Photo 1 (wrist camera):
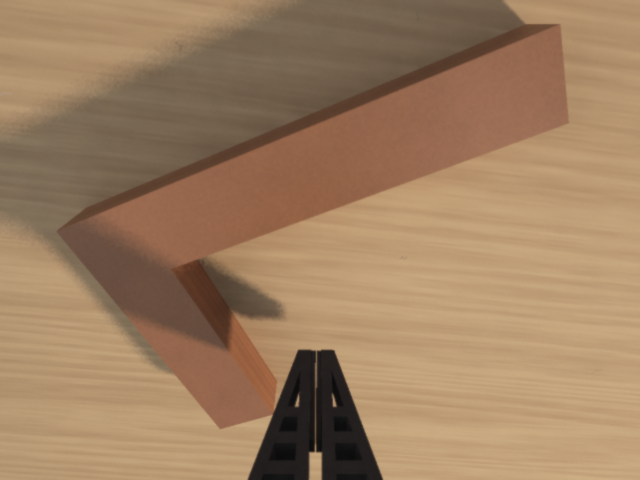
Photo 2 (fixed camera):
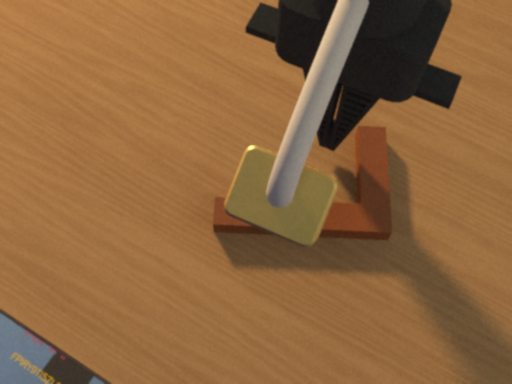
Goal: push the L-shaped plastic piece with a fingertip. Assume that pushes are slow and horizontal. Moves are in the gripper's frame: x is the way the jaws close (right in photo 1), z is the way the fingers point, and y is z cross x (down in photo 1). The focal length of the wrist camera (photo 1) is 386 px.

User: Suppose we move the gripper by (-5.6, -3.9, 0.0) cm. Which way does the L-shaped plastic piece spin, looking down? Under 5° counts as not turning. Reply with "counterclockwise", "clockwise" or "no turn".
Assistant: clockwise
